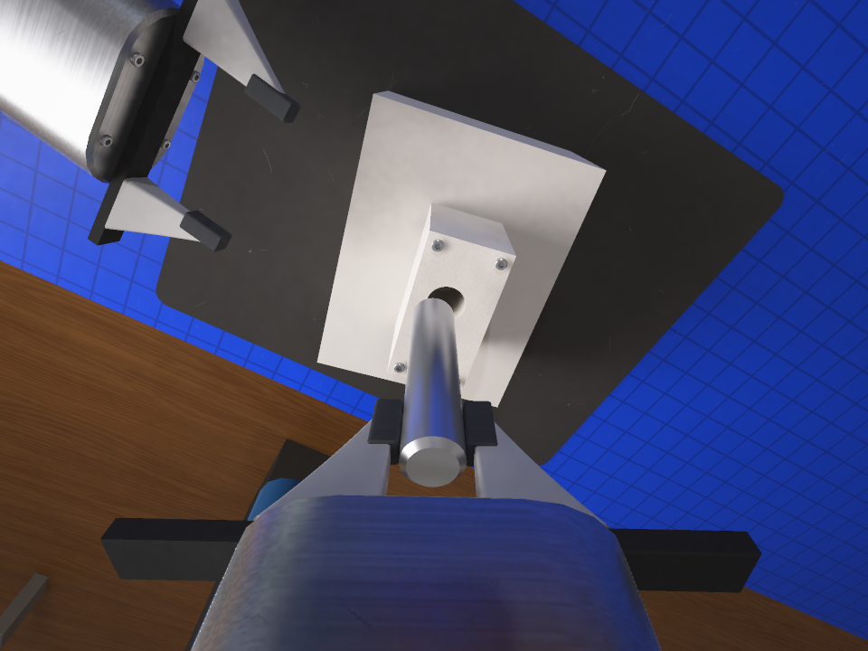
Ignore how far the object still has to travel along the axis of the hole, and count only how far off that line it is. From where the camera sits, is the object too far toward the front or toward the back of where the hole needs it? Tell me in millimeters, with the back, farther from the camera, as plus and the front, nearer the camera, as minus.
-7 mm

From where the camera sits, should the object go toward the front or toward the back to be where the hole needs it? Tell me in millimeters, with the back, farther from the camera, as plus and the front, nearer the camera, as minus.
+7 mm

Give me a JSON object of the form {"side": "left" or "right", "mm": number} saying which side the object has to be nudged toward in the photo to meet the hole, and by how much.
{"side": "right", "mm": 6}

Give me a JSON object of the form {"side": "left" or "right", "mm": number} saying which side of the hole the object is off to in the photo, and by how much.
{"side": "left", "mm": 6}
